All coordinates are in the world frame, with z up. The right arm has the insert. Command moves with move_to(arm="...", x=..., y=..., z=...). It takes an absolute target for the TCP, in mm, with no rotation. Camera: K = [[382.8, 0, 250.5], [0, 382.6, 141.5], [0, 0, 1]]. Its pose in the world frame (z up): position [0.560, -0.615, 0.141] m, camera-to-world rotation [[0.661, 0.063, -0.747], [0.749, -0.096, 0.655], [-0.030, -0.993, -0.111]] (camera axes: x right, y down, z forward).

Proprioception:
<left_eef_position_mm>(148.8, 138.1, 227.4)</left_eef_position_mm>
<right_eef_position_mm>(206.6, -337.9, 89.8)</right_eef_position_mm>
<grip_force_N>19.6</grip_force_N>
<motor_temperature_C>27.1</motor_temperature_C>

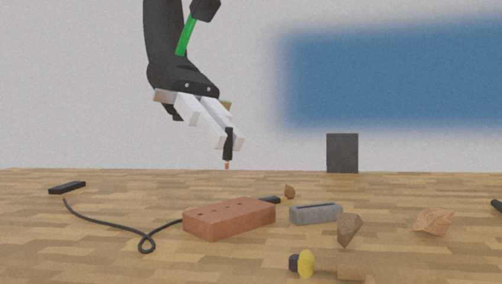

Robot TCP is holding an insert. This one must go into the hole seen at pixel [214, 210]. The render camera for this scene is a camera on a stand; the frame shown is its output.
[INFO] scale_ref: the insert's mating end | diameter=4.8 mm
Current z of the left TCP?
227.4 mm
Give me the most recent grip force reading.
19.6 N
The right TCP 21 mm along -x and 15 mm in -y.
move_to(arm="right", x=185.6, y=-352.9, z=89.8)
